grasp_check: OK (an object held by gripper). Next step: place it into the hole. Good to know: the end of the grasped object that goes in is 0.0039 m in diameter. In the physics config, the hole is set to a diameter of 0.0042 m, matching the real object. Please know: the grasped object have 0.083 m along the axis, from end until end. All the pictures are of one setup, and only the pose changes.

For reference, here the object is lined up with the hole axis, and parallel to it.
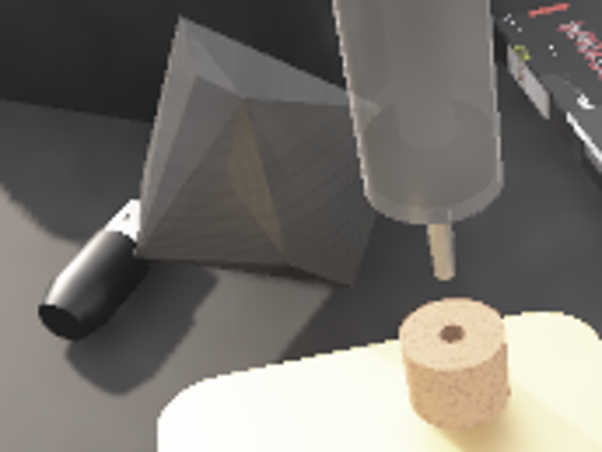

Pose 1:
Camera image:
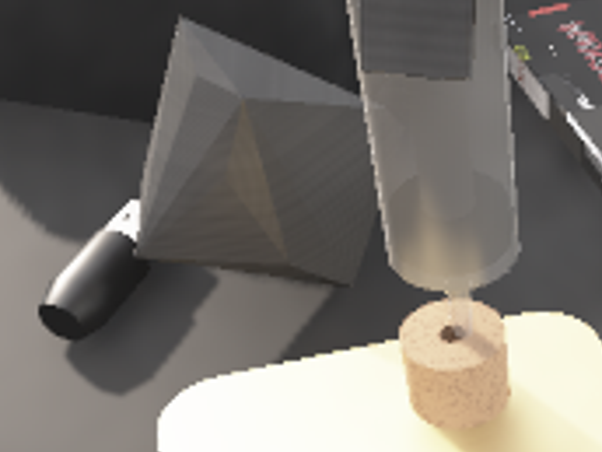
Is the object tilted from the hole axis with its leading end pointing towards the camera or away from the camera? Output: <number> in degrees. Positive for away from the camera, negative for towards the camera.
-0.2
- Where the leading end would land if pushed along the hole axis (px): [463, 332]

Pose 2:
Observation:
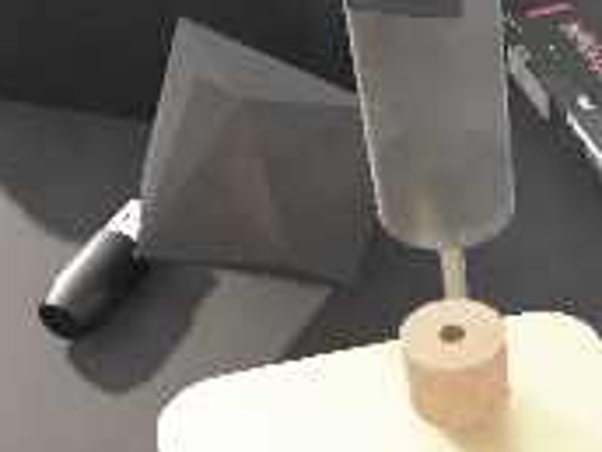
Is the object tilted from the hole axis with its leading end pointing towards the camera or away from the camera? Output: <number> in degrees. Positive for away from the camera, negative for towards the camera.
0.0
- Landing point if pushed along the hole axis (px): [461, 334]

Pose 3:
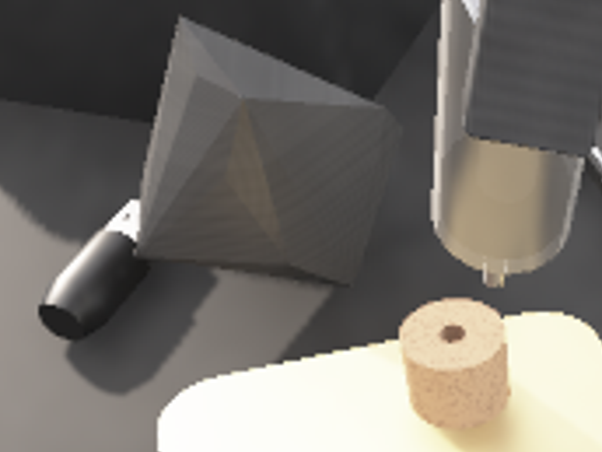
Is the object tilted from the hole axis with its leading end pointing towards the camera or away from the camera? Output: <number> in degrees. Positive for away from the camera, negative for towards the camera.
18.6
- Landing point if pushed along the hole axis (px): [498, 333]

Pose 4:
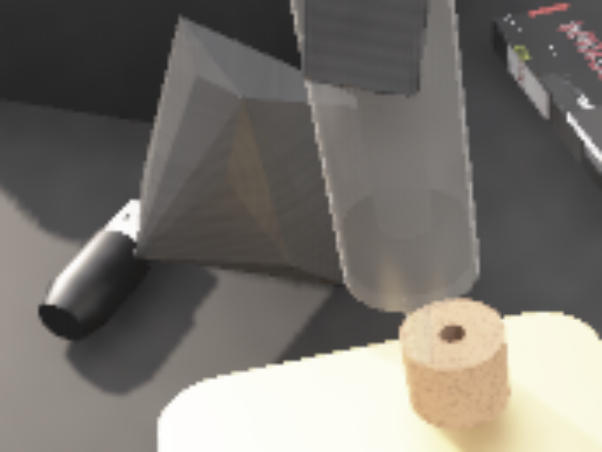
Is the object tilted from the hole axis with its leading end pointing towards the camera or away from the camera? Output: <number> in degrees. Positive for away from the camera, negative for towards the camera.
-1.6
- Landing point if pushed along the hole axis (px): [425, 364]

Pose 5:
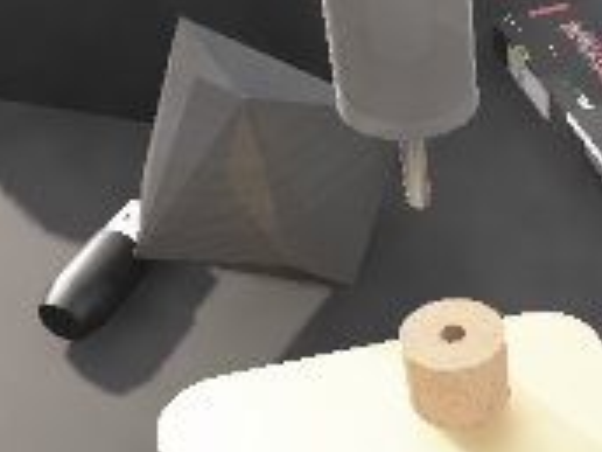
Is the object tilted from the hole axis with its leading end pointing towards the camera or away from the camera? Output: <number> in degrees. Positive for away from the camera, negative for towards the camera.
-2.0
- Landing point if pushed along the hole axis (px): [432, 306]

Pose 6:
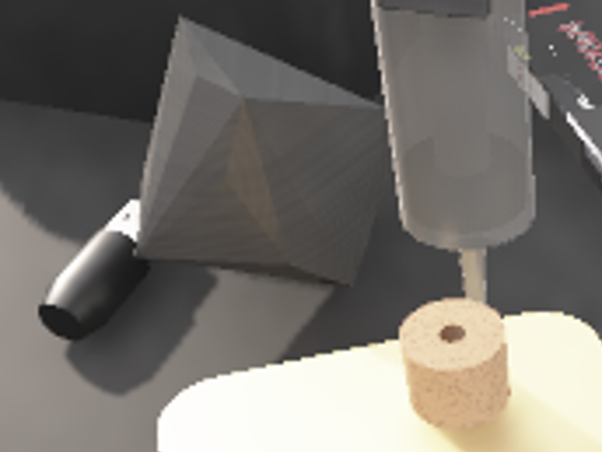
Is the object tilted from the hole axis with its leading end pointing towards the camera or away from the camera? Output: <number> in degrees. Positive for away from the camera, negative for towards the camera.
-3.3
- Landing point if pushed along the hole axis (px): [479, 331]
